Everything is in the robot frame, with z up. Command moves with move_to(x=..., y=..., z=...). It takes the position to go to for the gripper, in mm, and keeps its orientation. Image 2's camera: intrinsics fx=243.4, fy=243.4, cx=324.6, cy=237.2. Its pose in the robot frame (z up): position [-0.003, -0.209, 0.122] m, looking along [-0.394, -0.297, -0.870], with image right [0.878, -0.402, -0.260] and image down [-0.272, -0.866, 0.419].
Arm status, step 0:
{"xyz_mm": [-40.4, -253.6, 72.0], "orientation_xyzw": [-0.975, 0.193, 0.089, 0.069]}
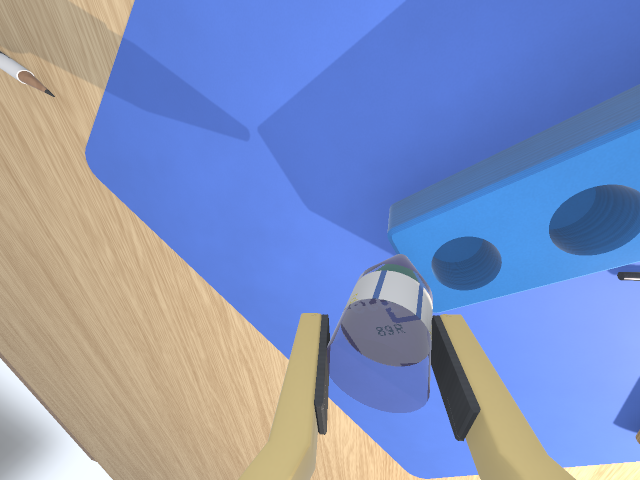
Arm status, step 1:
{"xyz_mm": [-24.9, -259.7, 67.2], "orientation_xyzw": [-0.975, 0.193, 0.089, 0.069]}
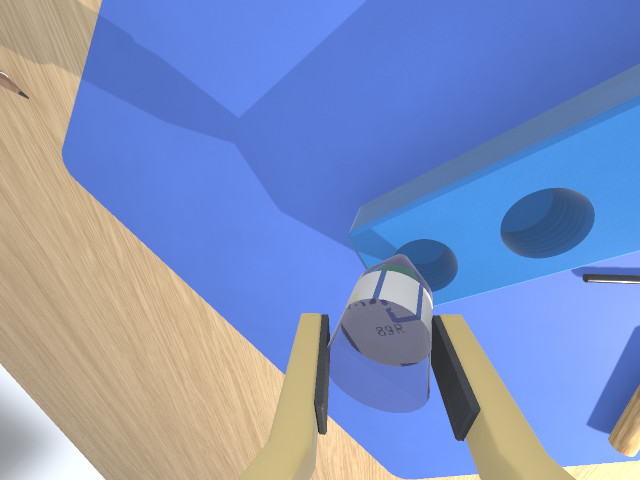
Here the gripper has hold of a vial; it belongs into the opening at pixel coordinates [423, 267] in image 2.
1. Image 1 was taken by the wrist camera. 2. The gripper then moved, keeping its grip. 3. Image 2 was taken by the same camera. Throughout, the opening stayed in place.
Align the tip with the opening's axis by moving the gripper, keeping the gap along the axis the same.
move_to(x=-17.4, y=-265.5, z=67.2)
